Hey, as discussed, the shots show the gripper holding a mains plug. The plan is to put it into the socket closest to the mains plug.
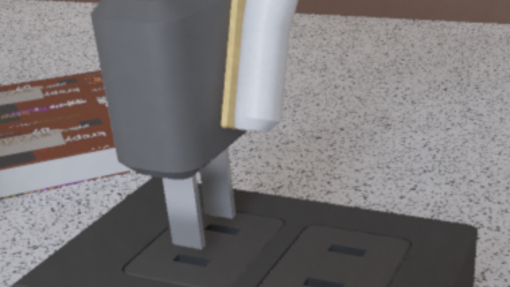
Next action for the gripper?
It's lined up and straight, so guide it straight in.

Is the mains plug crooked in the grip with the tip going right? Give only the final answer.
No

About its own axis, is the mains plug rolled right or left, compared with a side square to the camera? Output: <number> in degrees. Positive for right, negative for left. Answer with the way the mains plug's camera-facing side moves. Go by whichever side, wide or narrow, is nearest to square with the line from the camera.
-32
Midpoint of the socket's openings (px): (207,244)
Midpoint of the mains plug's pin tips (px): (205,230)
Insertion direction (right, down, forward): [0.01, 0.86, 0.50]
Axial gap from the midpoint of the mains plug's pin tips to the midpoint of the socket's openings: 3.0 mm
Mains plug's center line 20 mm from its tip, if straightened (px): (193,138)
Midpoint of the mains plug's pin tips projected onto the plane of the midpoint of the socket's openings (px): (207,243)
